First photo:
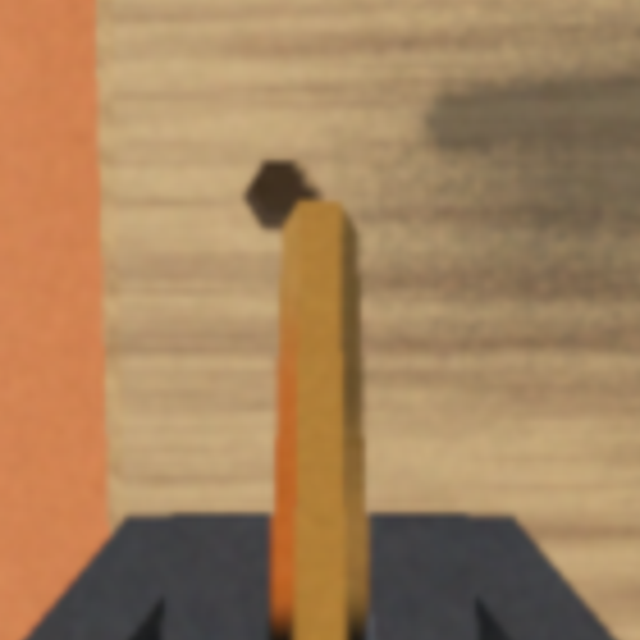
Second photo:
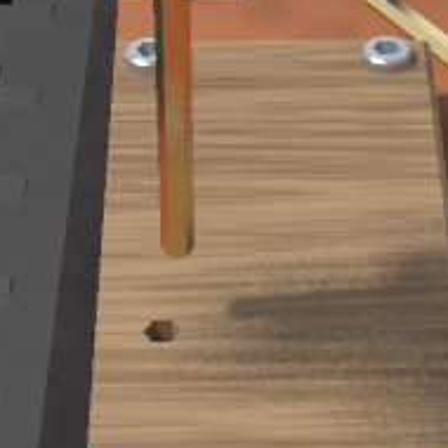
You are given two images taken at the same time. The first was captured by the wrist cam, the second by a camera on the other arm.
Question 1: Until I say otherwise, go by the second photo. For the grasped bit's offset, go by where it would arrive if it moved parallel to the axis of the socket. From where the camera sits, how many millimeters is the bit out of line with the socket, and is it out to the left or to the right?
2 mm, to the right

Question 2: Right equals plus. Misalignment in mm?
2 mm

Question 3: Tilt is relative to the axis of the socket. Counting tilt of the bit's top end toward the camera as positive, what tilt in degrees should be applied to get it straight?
-9°

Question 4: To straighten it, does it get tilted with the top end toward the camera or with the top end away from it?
Top away

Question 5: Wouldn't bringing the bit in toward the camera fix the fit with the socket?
Yes
